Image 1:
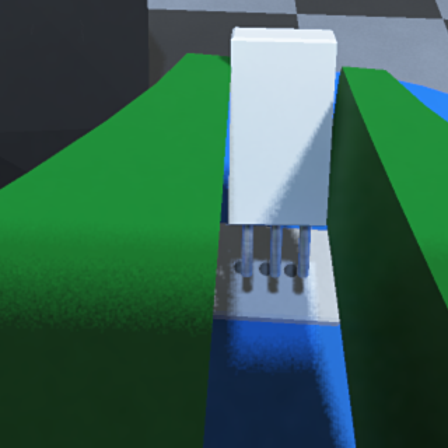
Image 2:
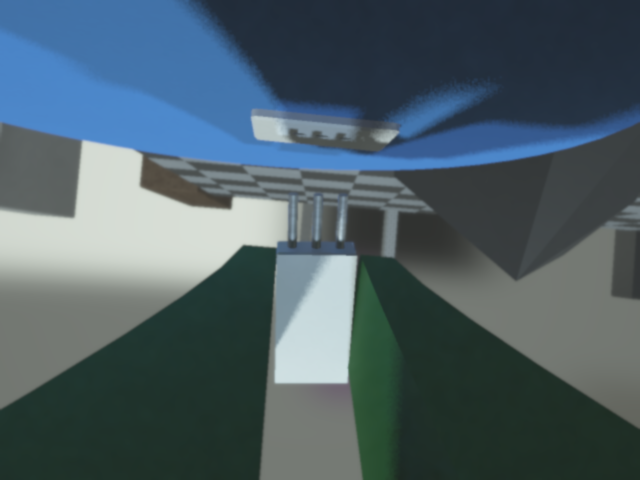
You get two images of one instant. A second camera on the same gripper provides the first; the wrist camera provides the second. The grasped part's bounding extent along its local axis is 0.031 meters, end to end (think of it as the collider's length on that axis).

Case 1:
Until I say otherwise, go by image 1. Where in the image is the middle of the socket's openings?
(266, 268)

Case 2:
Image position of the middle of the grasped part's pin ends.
(275, 274)

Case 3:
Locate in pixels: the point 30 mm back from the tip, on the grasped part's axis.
(283, 42)

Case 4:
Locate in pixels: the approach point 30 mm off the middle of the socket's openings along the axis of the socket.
(292, 125)

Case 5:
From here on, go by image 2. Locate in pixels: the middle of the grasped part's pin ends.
(318, 194)

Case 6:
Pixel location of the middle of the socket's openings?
(321, 136)

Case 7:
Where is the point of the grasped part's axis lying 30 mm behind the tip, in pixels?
(310, 369)

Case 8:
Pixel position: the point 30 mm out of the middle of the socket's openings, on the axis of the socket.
(305, 333)

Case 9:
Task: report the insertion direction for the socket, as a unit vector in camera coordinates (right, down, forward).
[0.08, -1.00, 0.03]

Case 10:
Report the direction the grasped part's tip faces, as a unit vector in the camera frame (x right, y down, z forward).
[0.04, -0.92, -0.40]

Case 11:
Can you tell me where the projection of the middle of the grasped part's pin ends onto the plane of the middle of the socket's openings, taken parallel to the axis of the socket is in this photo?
(324, 126)

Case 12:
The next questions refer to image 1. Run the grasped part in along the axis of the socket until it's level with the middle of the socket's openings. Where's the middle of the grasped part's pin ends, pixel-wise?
(267, 312)

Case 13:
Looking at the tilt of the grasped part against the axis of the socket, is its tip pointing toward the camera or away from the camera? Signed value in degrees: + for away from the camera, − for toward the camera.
-24

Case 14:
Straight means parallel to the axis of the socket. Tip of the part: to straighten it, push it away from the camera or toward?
Away

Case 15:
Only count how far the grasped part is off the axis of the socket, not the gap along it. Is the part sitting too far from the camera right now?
No

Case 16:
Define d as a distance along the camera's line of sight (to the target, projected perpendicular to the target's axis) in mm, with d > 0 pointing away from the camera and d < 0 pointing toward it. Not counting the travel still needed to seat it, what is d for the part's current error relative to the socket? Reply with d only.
-6.4

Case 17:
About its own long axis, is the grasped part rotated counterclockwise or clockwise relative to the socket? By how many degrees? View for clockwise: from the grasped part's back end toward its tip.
0°

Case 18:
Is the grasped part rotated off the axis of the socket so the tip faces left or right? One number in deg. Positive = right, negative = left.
8

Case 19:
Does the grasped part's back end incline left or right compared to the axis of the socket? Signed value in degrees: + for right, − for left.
-8

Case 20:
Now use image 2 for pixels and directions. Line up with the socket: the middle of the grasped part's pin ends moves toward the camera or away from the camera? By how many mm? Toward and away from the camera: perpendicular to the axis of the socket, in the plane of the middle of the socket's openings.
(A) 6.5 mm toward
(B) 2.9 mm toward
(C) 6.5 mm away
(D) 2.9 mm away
C
